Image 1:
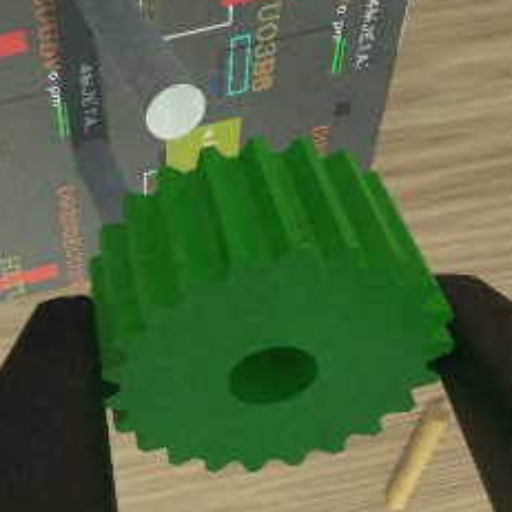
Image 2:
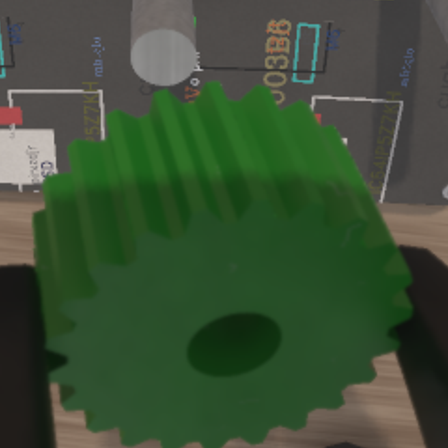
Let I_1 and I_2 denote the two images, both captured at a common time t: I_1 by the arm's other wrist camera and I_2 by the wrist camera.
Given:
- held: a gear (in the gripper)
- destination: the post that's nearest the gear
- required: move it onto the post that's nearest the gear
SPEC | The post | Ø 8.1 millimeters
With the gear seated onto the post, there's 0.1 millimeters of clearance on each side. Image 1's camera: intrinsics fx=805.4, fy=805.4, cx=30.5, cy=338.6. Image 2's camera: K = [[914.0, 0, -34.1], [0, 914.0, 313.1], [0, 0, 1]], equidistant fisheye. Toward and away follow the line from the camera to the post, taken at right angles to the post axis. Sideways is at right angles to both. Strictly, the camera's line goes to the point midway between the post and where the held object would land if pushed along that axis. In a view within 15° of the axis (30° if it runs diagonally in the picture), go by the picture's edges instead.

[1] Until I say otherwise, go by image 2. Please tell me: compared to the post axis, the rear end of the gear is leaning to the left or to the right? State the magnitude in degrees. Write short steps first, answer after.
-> Leading end at [198, 222]
10 mm back along its center line: [220, 298]
If it were straight, that would be at [200, 298]
The difference has a component of 20.7 px to the right
At about 11.17 px/mm, that's 20.7 / 11.17 = 1.9 mm
Its rear end leans asin(1.9 / 10) = 11° that way, so its leading end points to the left
So: 11 degrees right
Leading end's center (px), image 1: [239, 265]
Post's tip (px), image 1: [175, 112]
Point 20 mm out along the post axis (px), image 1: [232, 202]
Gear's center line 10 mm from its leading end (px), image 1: [259, 333]
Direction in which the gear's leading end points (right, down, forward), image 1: [-0.02, -0.73, 0.68]
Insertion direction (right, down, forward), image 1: [-0.21, -0.71, 0.67]
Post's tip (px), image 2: [163, 57]
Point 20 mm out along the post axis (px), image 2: [164, 157]
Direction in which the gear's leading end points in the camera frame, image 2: [-0.02, -0.73, 0.68]
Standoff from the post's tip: 30.2 mm
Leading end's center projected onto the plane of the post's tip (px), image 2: [190, 59]
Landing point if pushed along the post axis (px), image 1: [151, 117]
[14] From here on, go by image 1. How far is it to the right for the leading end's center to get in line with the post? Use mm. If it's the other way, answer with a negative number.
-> 3.0
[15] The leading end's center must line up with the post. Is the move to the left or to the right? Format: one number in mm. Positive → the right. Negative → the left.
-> 3.0
